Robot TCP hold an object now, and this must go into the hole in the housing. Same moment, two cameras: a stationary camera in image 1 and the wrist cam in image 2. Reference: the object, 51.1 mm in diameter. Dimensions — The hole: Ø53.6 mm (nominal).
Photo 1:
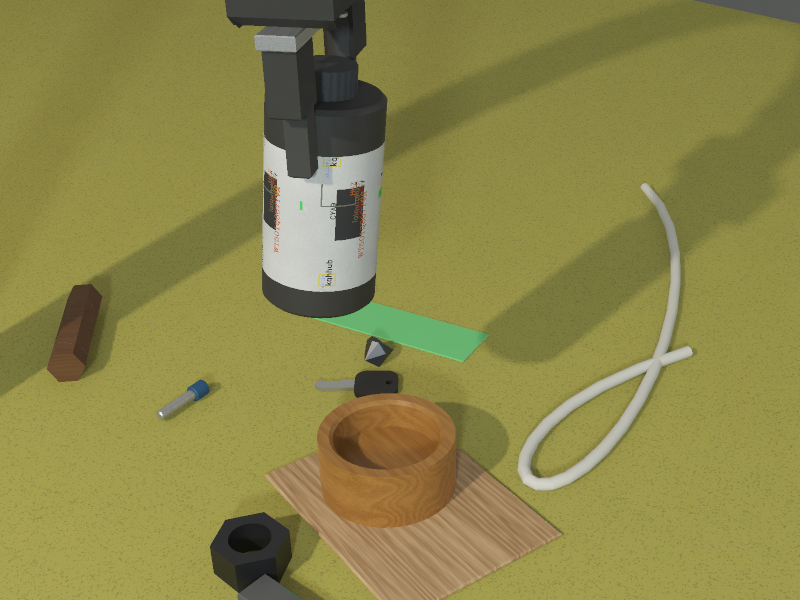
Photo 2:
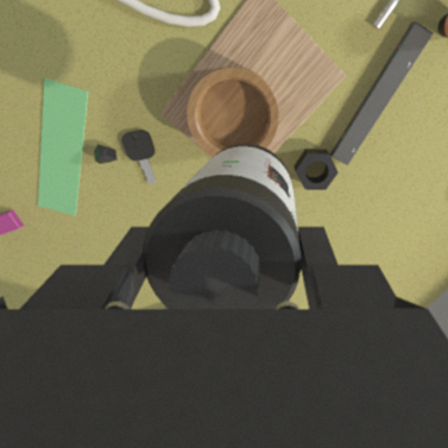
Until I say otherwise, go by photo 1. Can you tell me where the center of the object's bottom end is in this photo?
(318, 293)
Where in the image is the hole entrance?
(386, 433)
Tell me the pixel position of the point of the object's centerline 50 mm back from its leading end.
(322, 190)
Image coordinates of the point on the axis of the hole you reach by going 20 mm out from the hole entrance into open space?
(384, 399)
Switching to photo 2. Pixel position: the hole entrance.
(233, 117)
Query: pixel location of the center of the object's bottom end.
(246, 188)
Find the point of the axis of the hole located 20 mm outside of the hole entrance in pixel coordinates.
(231, 122)
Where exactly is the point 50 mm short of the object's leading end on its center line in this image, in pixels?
(236, 219)
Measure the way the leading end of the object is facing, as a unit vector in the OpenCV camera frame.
[0.05, -0.34, 0.94]
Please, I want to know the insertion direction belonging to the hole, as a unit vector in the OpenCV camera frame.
[-0.01, -0.42, 0.91]
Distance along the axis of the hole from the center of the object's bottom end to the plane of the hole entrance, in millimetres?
84 mm
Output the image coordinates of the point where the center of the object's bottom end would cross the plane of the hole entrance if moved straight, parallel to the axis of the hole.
(249, 150)
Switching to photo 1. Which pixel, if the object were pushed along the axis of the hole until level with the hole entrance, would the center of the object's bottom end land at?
(330, 441)
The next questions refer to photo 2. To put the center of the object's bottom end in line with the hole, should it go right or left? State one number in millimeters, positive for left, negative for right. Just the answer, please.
12
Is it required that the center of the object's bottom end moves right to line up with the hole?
no
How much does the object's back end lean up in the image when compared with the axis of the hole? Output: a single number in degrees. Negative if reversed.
5
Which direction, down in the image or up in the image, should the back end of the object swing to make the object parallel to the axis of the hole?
down
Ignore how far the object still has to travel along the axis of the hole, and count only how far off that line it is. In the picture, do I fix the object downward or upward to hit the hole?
Fix it upward in the picture.
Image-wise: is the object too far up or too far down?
Too far down
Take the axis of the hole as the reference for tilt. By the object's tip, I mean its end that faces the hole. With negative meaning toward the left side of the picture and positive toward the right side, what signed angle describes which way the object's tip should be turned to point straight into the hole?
-3°
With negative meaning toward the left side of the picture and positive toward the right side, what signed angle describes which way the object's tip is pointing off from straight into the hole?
+3°
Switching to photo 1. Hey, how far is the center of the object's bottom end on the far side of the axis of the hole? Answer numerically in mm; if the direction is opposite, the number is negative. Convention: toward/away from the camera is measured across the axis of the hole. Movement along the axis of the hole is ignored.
-4
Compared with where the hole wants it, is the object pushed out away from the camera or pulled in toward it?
Pulled in
